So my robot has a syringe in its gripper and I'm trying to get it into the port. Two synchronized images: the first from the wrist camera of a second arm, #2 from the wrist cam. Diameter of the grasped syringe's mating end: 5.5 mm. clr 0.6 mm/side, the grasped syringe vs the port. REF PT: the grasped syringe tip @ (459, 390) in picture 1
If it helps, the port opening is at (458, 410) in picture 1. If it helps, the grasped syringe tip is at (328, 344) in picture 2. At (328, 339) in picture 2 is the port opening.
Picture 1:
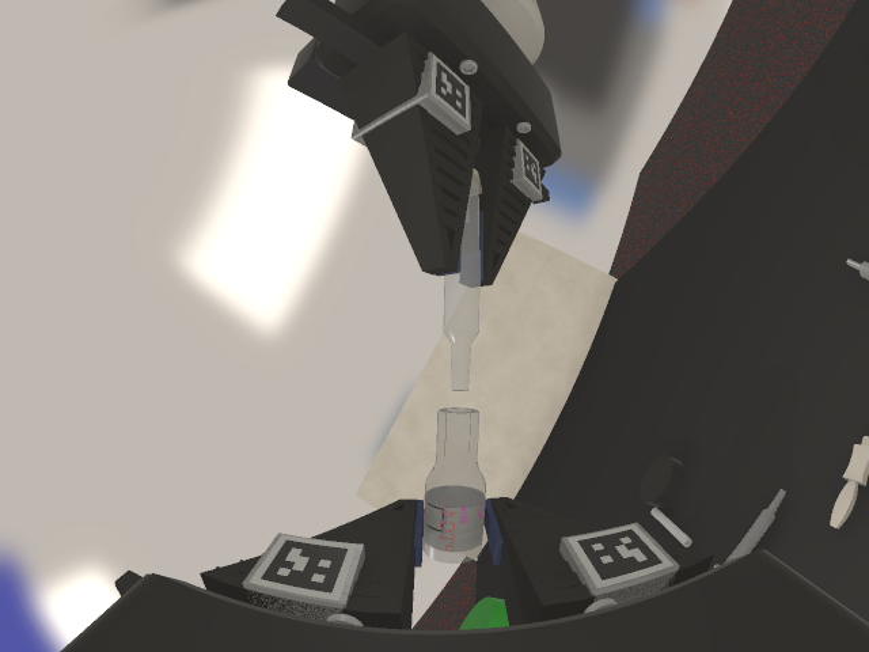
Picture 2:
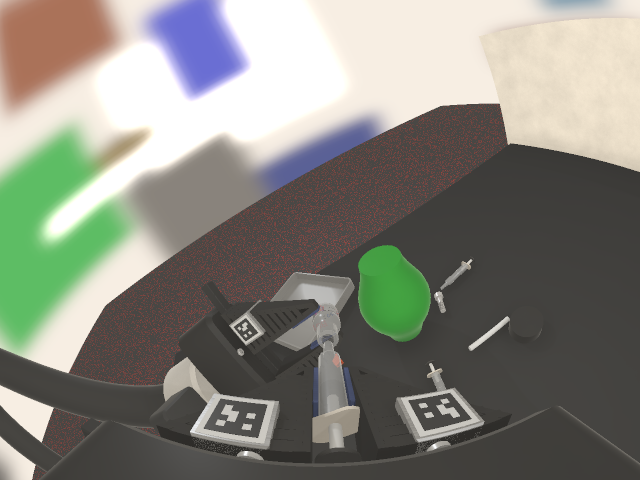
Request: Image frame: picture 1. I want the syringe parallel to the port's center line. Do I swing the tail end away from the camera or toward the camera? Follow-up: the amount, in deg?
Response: 0.1 degrees away

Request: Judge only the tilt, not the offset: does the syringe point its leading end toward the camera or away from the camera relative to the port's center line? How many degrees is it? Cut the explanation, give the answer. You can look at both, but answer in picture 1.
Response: 0.1 degrees away

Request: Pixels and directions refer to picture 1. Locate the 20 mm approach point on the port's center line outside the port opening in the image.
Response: (460, 335)

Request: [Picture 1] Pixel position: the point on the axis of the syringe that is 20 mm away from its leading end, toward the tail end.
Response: (461, 315)

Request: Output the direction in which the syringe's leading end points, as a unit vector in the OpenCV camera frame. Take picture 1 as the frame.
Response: [-0.03, 0.99, -0.13]

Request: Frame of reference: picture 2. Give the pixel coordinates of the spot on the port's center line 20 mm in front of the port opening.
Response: (329, 357)

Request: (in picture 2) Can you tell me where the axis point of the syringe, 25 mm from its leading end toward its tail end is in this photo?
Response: (330, 369)

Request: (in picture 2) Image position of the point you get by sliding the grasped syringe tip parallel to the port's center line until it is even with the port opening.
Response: (327, 340)

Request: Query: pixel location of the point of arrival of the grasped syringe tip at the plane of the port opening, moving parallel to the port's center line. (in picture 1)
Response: (459, 410)
